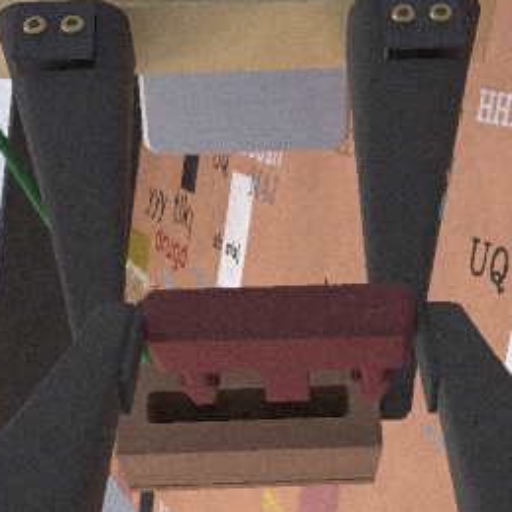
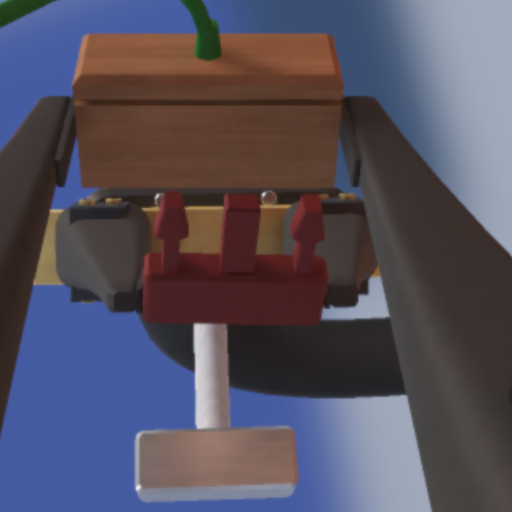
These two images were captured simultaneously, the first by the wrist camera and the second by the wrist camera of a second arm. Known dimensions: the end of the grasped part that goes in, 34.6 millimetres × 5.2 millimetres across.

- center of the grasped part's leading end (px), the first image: [288, 387]
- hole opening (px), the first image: [248, 404]
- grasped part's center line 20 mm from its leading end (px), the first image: [281, 342]
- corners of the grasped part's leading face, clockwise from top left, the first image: [195, 374], [381, 370], [382, 399], [194, 404]
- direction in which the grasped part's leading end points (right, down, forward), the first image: [0.06, 0.40, 0.92]
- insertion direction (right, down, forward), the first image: [0.00, 0.42, 0.91]
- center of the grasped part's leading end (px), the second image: [242, 201]
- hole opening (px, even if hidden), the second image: [207, 161]
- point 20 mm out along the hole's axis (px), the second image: [207, 240]
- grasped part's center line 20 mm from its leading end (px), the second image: [235, 272]
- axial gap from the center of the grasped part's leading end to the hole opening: 11 mm
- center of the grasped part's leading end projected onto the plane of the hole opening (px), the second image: [244, 156]
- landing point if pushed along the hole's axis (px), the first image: [287, 410]
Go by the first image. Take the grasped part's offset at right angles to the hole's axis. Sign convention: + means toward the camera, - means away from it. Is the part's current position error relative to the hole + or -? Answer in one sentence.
The error is +.
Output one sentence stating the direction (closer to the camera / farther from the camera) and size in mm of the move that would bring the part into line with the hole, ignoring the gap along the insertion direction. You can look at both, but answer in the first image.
Move it 1 mm farther from the camera.
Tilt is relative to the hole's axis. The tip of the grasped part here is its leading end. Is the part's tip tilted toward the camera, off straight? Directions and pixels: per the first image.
No.
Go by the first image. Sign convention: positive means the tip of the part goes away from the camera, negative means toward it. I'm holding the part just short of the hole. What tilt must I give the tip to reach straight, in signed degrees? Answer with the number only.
-2
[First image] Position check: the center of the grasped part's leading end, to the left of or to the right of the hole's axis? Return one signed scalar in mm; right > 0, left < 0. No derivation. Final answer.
7
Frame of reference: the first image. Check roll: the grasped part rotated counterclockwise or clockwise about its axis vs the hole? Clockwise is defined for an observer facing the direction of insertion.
clockwise
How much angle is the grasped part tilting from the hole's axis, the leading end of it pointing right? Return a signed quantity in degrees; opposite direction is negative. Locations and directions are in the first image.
3
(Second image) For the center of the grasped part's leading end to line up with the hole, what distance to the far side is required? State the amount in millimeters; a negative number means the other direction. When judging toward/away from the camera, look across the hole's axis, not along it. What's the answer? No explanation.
-2
